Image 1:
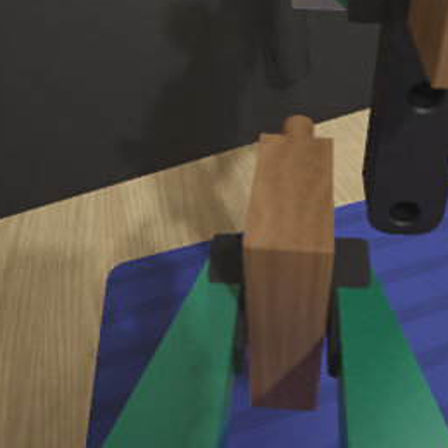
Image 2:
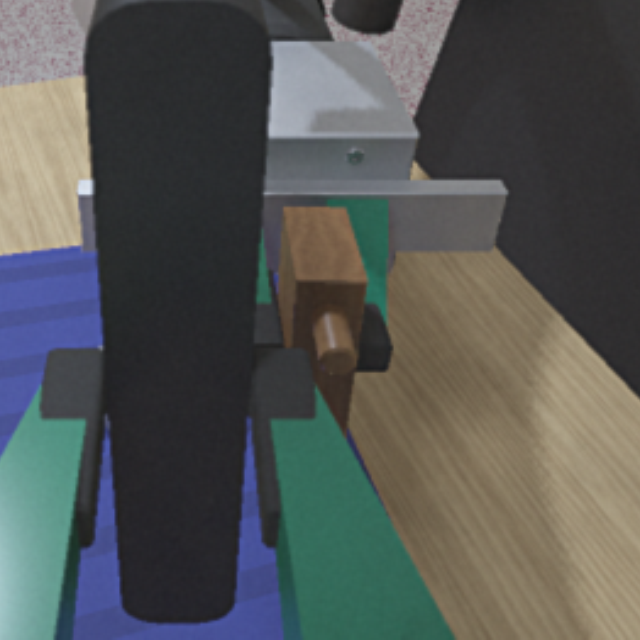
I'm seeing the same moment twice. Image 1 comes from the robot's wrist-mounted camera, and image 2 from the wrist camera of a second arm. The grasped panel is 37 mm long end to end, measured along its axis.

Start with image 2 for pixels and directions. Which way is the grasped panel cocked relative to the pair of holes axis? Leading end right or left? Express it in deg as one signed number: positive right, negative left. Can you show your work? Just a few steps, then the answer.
Leading end at [329, 435]
30 mm back along its center line: [309, 321]
If it were straight, that would be at [305, 315]
The difference has a component of 3.1 px right
At about 4.23 px/mm, that's 3.1 / 4.23 = 0.7 mm
Its back end leans asin(0.7 / 30) = 1° that way, so its leading end points left
Answer: -1
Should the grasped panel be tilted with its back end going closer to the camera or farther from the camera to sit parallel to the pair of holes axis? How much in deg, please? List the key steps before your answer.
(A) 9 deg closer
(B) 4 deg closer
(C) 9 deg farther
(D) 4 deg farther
Leading end at [329, 435]
30 mm back along its center line: [309, 321]
If it were straight, that would be at [305, 315]
The difference has a component of 6.4 px farther from the camera
At about 2.96 px/mm, that's 6.4 / 2.96 = 2.2 mm
Its back end leans asin(2.2 / 30) = 4° that way, so its leading end points closer to the camera
Answer: B
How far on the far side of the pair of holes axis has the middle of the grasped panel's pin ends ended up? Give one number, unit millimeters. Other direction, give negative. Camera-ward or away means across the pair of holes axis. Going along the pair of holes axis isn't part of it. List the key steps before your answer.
Image 2: leading end at [329, 435], pair of holes at [180, 448]
Image 1: leading end at [296, 183], pair of holes at [414, 159]
Let g be the gap along the axis, d the offset away from image 2's camera, and s the offset to the right in image 2
s ≈ 29.1 mm
In image 2 it looks 2.2 mm out along the axis: 0.84 g - 0.54 d + 0.06 s = 2.2
In image 1 it looks -0.4 mm out along the axis: 0.7 g + 0.64 d - 0.31 s = -0.4
Solving: g = 5.4 mm, d = 7.6 mm
Answer: 7.6
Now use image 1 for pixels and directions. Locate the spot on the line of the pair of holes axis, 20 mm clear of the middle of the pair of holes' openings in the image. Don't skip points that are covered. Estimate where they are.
[431, 224]
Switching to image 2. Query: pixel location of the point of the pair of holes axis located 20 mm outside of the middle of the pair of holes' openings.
[180, 358]
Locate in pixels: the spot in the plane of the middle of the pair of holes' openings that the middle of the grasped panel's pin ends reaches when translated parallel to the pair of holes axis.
[335, 462]
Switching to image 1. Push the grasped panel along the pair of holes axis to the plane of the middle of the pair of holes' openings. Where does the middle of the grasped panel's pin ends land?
[296, 167]
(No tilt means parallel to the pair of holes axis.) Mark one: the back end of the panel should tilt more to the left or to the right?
right
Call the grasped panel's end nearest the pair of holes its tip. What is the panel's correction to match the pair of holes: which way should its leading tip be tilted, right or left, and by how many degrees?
Left, 3 degrees
